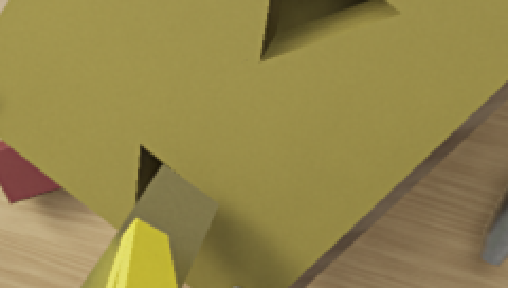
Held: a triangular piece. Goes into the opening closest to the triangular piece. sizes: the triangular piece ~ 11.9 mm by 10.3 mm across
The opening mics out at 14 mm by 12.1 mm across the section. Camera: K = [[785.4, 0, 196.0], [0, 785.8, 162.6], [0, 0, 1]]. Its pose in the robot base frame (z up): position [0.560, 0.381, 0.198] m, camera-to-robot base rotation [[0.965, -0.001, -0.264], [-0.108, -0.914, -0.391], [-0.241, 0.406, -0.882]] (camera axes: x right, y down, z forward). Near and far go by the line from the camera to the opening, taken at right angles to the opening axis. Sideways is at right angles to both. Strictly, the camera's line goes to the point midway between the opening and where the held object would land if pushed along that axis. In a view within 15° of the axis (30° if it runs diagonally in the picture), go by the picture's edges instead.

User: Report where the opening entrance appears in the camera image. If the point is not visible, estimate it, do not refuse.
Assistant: (158, 182)

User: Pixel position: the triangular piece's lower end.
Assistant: (181, 197)

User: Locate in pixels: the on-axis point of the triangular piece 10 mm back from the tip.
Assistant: (166, 222)

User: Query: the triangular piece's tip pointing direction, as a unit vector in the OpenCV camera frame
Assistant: [0.22, -0.38, 0.90]

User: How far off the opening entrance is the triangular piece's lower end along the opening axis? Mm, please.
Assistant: 6 mm

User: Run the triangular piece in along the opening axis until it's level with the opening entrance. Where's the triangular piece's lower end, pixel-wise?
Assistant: (189, 183)

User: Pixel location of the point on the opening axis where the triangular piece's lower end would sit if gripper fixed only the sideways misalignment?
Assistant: (149, 196)

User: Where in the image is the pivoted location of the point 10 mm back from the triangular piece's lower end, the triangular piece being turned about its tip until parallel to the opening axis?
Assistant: (165, 224)

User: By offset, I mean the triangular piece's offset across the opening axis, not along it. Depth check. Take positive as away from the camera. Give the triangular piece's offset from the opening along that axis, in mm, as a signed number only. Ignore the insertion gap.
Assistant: -3

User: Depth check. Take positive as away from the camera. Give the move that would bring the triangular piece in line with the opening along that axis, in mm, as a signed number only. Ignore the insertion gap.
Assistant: +3

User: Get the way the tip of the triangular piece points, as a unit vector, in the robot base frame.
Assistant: [-0.03, -0.03, -1.00]

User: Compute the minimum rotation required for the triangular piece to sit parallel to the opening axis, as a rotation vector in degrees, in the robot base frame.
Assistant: [2, -2, 0]

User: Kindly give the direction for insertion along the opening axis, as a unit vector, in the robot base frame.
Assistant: [0.00, 0.00, -1.00]
